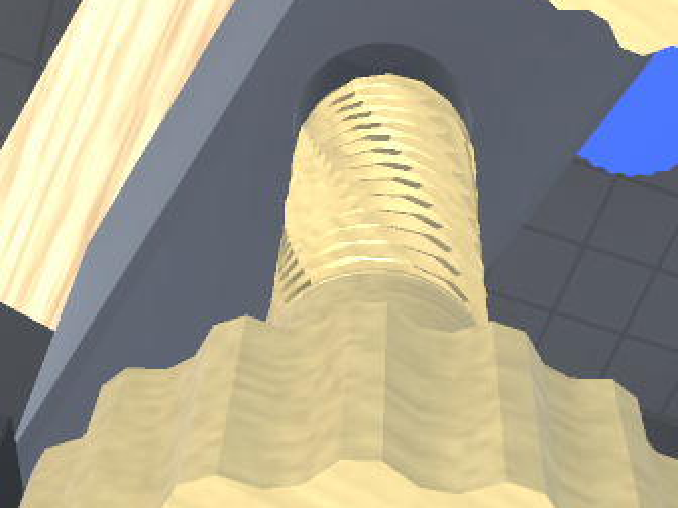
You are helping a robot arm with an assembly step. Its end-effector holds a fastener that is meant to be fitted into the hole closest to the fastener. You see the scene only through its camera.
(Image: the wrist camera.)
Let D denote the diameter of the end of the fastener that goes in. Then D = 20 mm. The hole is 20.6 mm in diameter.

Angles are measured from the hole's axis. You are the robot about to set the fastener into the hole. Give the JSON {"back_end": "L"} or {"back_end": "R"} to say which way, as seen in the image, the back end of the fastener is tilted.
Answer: {"back_end": "L"}
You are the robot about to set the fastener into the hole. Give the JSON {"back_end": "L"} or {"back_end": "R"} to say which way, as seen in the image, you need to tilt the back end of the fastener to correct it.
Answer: {"back_end": "R"}
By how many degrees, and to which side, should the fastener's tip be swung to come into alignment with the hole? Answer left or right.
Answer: 1.7 degrees, left
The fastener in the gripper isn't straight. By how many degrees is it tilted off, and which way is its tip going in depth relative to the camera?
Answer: 1.7°, tip toward the camera
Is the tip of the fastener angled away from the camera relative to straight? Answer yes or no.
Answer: no
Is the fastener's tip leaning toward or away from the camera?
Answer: It's leaning toward the camera.
